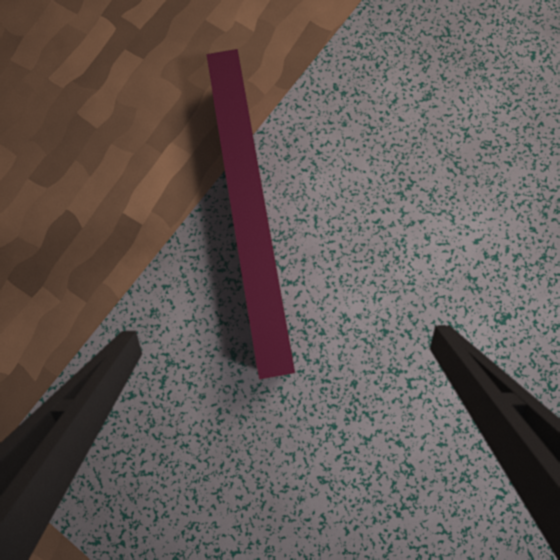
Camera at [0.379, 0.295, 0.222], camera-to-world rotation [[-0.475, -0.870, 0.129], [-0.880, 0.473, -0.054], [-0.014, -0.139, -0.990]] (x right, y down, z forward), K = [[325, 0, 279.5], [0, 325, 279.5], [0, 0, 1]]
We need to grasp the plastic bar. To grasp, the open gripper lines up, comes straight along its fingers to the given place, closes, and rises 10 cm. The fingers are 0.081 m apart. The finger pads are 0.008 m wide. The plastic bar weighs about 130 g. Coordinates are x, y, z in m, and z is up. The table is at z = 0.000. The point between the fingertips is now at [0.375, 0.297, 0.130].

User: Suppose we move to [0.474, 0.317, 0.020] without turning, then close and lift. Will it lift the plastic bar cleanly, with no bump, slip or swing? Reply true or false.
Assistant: false

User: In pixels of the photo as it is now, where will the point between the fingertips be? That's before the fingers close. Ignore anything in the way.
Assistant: [186, 211]

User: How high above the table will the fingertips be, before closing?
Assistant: 0.020 m

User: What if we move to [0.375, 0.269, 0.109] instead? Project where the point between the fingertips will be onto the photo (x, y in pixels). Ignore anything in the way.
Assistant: [357, 297]

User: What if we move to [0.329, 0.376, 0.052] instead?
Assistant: [187, 496]

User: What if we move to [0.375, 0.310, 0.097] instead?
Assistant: [254, 352]

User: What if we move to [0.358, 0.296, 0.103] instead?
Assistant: [310, 378]
